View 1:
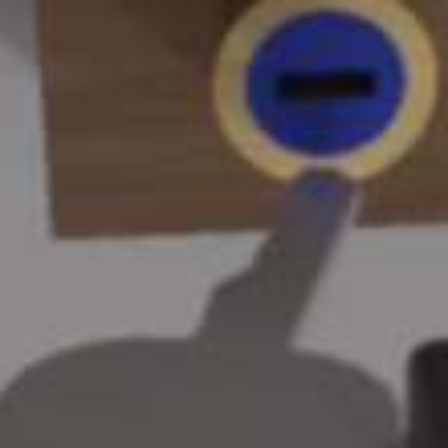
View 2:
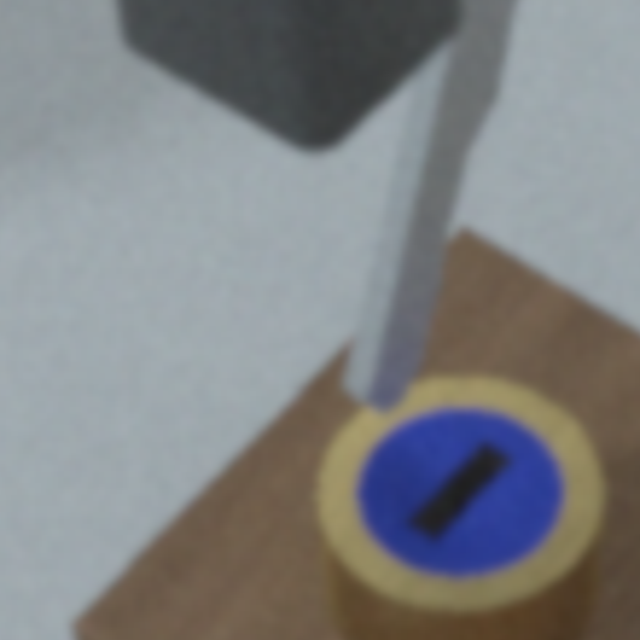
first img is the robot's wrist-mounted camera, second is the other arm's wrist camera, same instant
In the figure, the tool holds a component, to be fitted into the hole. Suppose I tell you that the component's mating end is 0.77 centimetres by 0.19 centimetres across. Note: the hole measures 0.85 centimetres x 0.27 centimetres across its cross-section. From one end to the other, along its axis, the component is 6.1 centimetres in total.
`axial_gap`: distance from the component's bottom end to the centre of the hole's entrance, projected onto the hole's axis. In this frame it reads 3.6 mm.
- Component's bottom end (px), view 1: [321, 176]
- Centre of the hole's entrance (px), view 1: [325, 84]
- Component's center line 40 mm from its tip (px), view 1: [209, 402]
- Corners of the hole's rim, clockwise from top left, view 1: [274, 72], [375, 67], [375, 97], [274, 101]
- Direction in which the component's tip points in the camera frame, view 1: [0.27, -0.41, 0.87]
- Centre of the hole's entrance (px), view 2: [459, 491]
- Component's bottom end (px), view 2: [383, 401]
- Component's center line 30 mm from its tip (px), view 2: [471, 30]
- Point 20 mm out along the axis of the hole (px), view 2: [455, 298]
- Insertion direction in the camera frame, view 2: [0.04, 0.47, 0.88]
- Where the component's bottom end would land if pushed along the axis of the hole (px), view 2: [384, 434]
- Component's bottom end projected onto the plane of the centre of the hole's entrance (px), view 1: [318, 158]

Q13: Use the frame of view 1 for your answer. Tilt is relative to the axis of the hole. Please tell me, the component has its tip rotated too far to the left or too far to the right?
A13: Too far to the right.

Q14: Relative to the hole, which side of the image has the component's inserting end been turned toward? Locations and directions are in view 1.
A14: Right

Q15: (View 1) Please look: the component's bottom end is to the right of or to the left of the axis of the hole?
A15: Left

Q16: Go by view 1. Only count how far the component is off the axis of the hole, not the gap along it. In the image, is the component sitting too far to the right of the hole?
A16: No

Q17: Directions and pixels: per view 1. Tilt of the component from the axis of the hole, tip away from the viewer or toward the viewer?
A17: Away

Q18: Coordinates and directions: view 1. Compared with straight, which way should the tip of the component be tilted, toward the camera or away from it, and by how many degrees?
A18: Toward the camera, 6°

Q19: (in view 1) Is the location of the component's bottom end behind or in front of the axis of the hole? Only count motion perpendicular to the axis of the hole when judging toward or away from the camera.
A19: Behind

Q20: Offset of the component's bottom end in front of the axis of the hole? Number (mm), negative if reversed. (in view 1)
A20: -7
